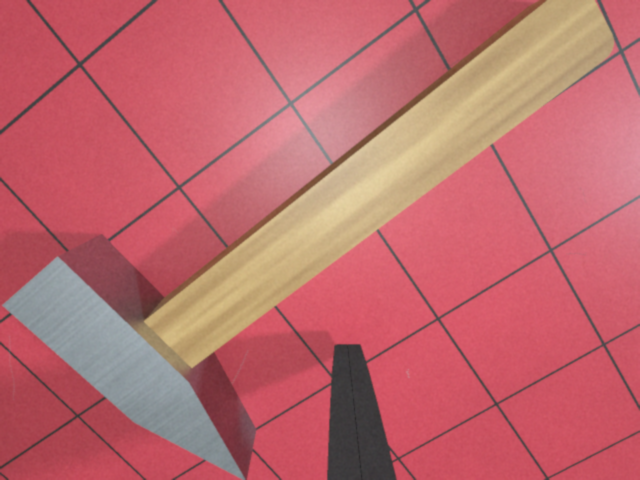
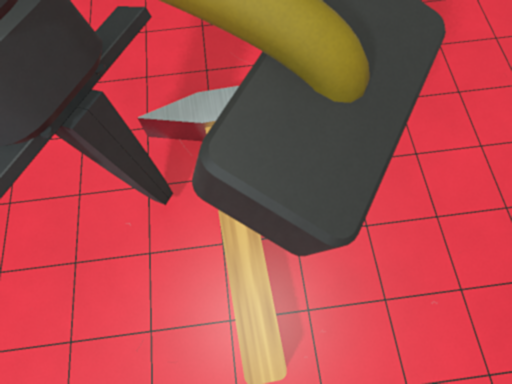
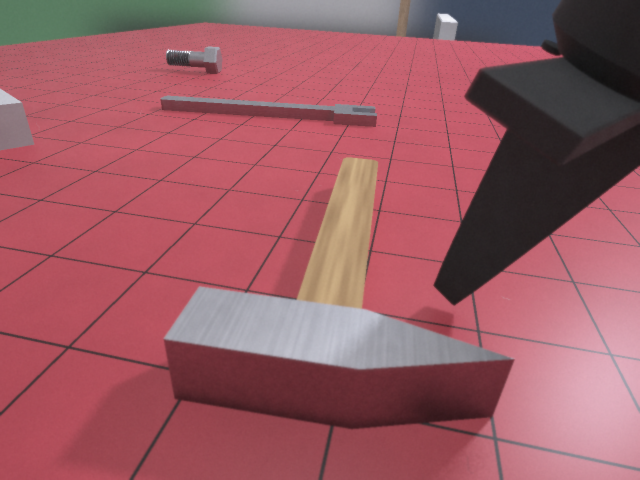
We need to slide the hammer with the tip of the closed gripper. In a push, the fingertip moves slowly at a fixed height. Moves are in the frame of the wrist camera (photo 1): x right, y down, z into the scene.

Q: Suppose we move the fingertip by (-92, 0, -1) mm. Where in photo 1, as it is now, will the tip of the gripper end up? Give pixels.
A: (76, 352)

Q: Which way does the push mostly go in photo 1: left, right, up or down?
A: left

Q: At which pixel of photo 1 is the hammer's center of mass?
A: (161, 334)

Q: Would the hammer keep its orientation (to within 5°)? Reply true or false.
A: false
